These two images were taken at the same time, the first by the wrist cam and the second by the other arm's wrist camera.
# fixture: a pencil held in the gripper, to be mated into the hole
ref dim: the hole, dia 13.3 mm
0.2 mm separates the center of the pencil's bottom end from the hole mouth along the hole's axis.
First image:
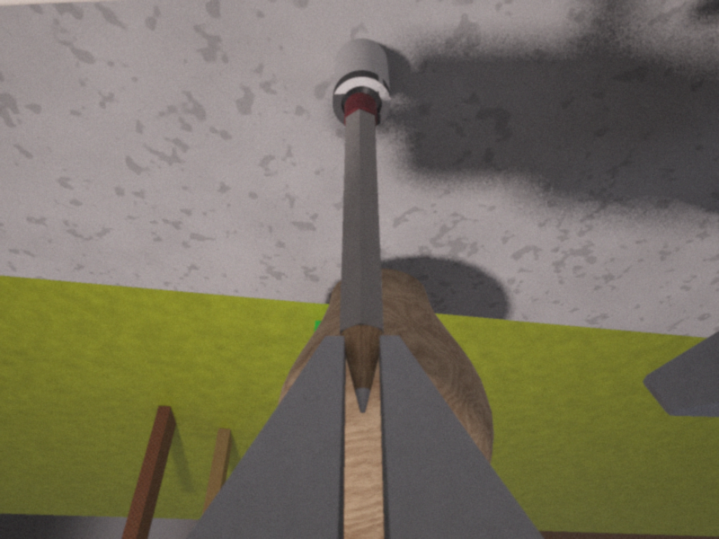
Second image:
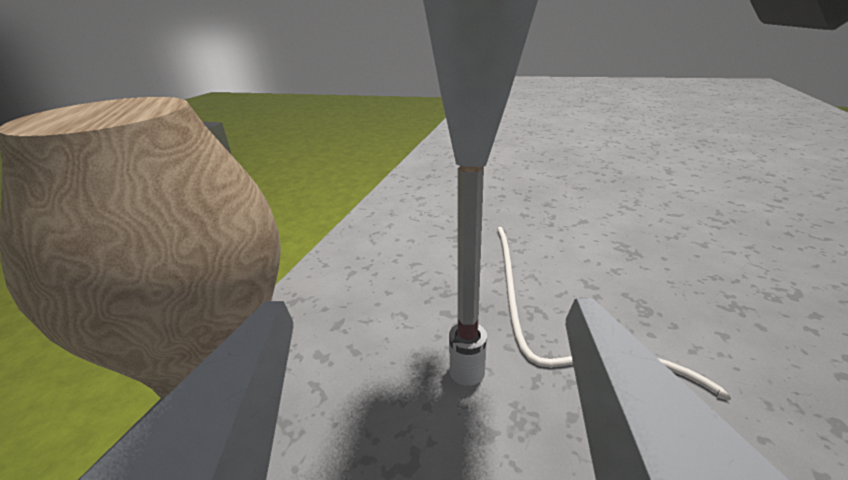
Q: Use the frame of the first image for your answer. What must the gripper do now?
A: It's lined up and straight, so guide it straight in.

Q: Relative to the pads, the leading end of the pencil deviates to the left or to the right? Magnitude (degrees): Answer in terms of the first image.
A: right, 0.1°

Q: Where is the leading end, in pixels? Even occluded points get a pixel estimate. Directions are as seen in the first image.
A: (360, 105)

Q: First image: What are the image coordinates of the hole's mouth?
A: (361, 104)

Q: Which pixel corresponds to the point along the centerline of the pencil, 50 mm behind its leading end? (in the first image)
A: (361, 211)

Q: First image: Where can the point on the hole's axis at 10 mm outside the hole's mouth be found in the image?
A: (361, 122)

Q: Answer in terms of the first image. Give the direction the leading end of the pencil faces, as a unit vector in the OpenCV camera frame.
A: [0.00, -0.77, 0.64]

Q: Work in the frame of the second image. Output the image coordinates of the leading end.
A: (467, 333)

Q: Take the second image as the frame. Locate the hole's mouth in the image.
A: (467, 334)

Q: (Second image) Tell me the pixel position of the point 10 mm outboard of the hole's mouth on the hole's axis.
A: (468, 319)

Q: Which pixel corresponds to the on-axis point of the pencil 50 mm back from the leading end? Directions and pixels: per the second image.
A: (469, 249)

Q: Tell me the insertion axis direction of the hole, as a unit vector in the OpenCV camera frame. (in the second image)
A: [0.04, 0.86, 0.52]

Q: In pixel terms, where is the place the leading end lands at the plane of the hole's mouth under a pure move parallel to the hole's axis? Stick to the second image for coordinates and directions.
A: (467, 334)

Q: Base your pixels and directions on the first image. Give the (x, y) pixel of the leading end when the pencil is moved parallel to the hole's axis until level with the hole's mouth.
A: (360, 105)

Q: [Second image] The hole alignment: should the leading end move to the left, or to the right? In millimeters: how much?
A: right, 0.1 mm

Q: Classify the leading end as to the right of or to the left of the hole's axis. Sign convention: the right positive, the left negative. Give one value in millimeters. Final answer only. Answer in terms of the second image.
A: -0.1
